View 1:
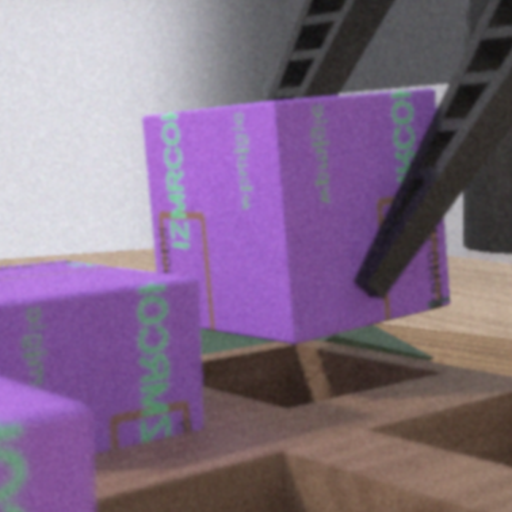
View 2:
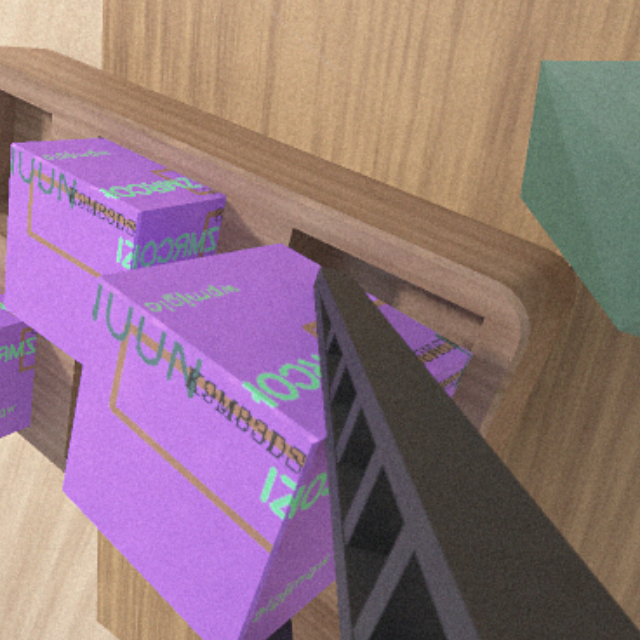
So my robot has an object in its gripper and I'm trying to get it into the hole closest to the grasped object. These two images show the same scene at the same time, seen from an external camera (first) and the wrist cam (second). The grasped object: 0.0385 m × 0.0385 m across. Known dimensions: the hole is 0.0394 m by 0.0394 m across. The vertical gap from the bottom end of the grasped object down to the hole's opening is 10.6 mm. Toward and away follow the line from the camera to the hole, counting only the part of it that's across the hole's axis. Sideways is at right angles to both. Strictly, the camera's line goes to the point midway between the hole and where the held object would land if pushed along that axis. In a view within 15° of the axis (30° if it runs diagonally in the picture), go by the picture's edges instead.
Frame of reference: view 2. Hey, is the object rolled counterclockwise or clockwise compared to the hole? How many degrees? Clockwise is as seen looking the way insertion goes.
Clockwise, 2°

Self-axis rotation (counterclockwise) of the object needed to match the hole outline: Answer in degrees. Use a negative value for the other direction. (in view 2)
2

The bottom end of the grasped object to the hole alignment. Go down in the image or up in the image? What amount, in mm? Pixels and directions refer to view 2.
Up, 2 mm

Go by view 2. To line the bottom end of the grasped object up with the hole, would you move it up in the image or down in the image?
Up

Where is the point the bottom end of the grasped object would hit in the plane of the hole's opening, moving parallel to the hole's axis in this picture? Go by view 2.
[363, 370]

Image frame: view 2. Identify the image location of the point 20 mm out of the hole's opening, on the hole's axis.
[290, 398]

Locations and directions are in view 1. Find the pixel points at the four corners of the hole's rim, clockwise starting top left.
[145, 371], [295, 344], [444, 373], [287, 409]

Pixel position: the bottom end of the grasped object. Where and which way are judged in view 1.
[302, 314]

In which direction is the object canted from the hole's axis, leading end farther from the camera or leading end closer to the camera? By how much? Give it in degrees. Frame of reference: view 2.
Closer, 1°

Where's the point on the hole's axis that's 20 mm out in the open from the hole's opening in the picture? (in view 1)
[289, 266]

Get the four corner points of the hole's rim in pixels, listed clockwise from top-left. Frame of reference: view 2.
[293, 227], [484, 317], [408, 498], [249, 396]

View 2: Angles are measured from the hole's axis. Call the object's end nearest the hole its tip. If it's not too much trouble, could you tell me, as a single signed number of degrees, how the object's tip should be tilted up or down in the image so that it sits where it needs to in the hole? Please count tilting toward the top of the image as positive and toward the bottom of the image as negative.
+4°

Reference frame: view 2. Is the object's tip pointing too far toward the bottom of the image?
Yes

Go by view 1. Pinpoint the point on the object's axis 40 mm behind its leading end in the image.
[284, 102]

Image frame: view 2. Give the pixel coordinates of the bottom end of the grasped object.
[333, 388]

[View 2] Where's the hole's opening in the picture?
[350, 362]

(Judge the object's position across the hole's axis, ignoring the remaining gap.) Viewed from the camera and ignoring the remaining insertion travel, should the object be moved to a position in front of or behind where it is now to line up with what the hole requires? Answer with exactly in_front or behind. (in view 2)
behind

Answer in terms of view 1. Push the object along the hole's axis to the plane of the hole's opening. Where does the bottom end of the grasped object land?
[303, 370]

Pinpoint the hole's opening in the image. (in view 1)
[291, 372]

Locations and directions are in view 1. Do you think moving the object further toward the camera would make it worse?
No

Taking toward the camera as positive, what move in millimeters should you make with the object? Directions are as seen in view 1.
2 mm
